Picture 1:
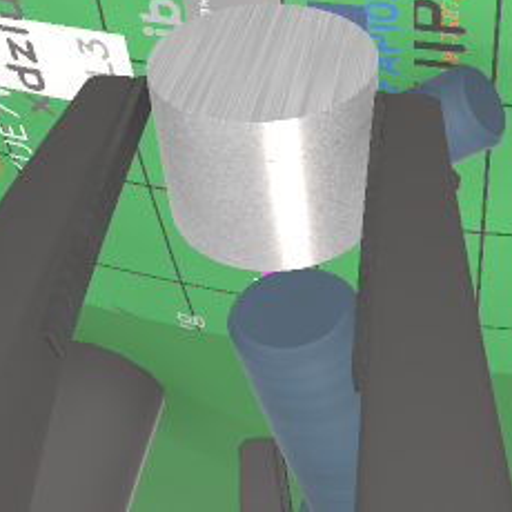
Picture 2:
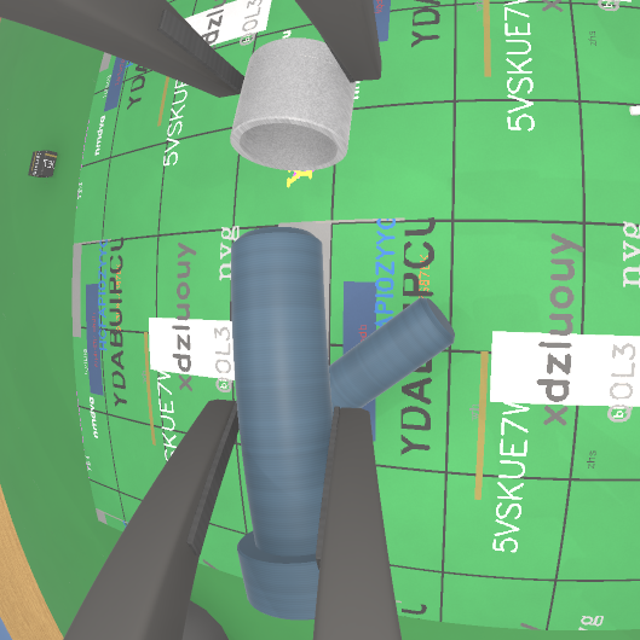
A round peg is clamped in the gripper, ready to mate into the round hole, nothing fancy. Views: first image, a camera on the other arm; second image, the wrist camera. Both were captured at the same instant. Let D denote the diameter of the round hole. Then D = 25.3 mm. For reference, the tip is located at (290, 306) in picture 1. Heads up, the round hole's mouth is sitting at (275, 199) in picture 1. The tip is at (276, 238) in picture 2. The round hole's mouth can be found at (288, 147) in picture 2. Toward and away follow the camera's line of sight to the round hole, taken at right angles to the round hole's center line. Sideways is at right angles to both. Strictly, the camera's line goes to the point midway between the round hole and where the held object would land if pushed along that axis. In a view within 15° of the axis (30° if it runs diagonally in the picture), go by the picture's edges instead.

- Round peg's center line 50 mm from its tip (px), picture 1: (348, 465)
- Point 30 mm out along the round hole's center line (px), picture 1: (294, 335)
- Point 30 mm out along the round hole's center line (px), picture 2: (272, 262)
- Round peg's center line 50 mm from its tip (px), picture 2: (288, 450)
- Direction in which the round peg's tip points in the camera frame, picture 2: [-0.08, -0.99, 0.10]
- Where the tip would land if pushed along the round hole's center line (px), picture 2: (289, 149)
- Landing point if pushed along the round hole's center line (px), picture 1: (275, 194)

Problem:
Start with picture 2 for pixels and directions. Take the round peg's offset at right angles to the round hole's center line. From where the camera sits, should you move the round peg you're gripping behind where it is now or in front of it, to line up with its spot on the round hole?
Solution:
In front

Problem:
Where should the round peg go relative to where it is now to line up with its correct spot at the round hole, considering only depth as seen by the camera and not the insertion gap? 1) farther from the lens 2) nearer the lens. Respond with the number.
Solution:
2

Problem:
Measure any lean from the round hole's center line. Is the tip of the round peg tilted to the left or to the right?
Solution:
The tip is tilted to the left.

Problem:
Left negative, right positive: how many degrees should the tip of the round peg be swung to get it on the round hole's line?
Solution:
7°
